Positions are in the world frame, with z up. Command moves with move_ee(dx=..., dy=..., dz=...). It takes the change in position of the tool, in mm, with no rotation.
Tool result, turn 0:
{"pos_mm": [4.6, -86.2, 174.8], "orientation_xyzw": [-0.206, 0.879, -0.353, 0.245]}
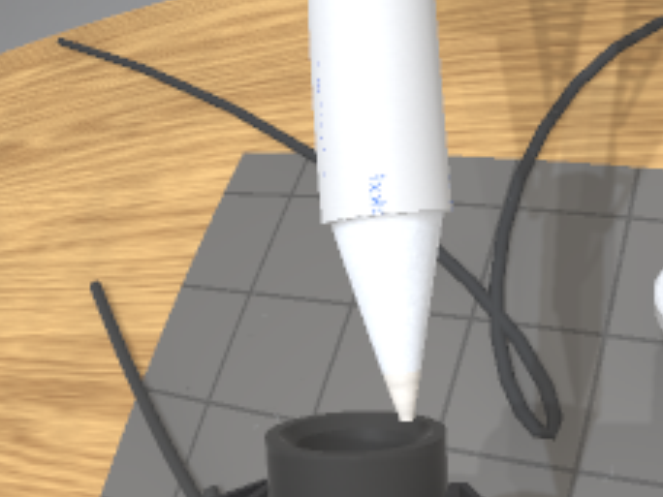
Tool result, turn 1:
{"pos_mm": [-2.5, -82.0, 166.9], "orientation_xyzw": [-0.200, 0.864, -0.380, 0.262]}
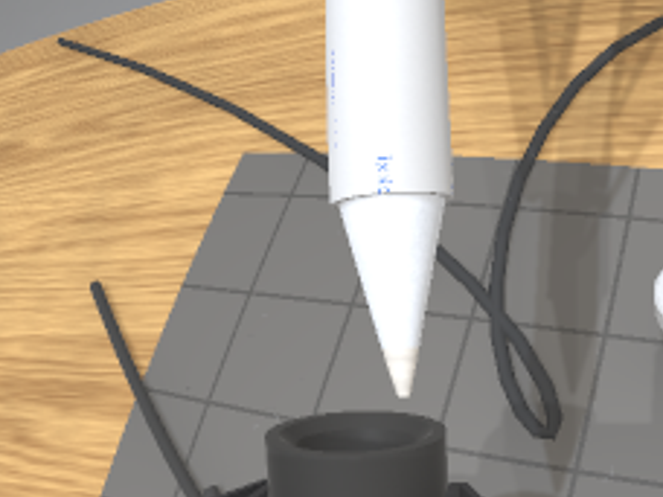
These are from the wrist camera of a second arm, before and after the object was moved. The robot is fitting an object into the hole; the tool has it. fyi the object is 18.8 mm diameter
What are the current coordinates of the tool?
[-2.5, -82.0, 166.9]

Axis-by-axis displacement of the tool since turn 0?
[-7.1, 4.2, -7.9]
